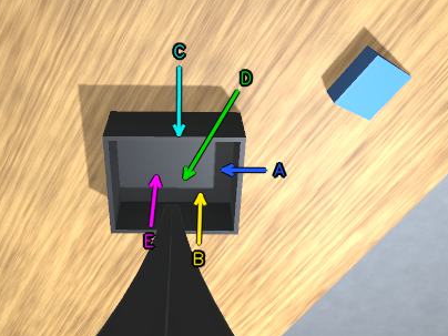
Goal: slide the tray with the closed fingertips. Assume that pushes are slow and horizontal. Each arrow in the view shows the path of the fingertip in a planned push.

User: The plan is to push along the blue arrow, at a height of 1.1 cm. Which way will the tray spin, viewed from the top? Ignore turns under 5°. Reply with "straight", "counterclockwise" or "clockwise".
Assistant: straight
